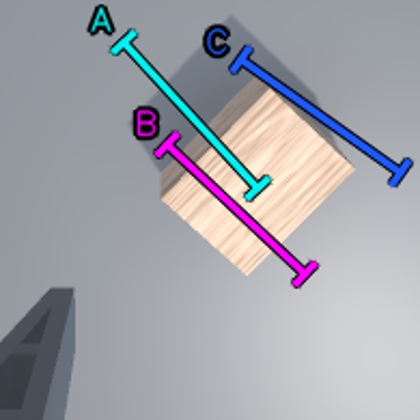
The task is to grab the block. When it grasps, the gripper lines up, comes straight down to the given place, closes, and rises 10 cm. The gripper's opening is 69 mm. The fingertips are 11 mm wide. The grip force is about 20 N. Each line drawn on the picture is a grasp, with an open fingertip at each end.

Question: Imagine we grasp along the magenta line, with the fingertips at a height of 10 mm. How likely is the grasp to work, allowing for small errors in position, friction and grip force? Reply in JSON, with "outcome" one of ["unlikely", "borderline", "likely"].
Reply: {"outcome": "likely"}
